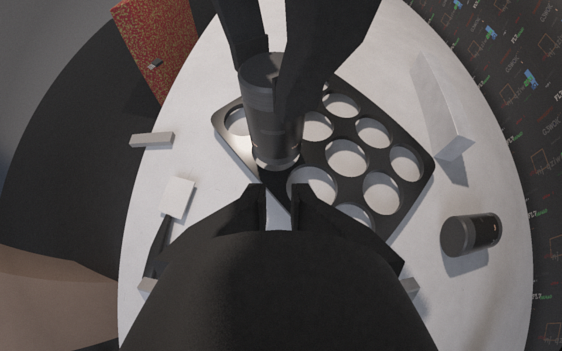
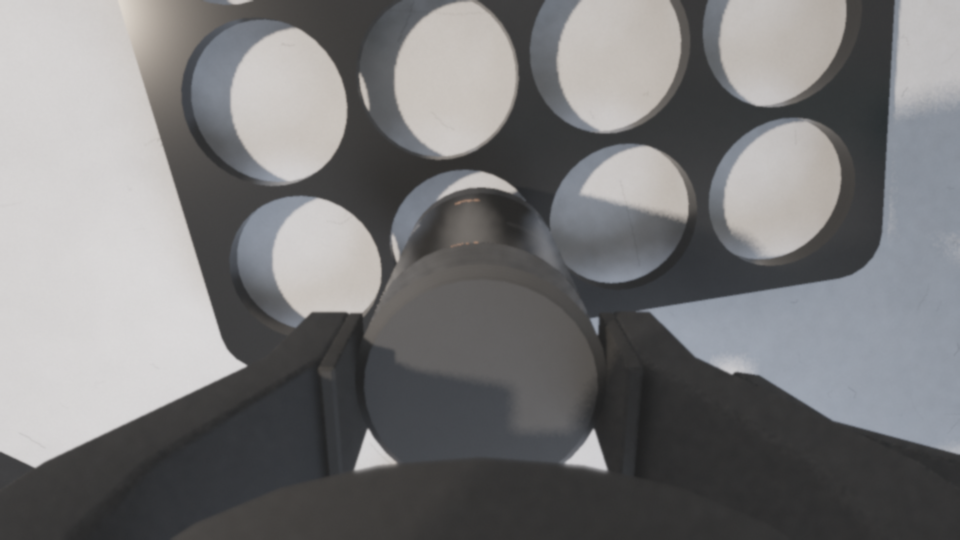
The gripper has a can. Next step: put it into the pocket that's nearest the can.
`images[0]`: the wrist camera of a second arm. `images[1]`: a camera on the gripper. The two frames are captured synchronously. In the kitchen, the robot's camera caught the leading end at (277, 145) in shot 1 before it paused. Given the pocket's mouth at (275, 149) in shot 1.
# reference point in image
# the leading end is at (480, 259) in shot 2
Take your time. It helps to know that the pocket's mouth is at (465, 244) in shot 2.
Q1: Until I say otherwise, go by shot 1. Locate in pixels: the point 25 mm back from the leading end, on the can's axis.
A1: (276, 127)
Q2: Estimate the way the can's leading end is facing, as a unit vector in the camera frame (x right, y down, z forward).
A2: [0.02, 0.45, 0.89]
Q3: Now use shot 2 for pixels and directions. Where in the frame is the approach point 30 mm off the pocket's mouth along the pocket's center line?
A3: (468, 272)
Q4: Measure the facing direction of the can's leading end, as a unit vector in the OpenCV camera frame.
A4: [0.00, -0.30, 0.95]
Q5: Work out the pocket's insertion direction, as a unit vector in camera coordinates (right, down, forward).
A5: [-0.05, -0.31, 0.95]
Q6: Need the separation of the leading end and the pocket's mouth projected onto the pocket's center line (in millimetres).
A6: 13.5
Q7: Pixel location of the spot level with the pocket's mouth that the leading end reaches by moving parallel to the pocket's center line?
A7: (478, 248)
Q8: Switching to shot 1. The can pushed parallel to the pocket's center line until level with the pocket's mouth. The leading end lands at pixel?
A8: (277, 152)
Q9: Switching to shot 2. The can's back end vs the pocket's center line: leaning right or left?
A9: left
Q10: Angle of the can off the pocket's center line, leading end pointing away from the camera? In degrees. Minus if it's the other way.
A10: 1
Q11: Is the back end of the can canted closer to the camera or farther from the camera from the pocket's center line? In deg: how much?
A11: 1 degree closer
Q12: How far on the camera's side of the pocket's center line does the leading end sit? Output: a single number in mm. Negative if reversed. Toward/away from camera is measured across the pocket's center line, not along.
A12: -1.7
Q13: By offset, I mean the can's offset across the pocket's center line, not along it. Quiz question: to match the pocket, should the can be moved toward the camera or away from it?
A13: Toward it
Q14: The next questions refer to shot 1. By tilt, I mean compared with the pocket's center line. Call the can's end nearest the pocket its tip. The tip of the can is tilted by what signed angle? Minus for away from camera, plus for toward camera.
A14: +3°
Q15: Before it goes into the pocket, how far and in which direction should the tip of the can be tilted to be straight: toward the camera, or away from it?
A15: 3° away from the camera
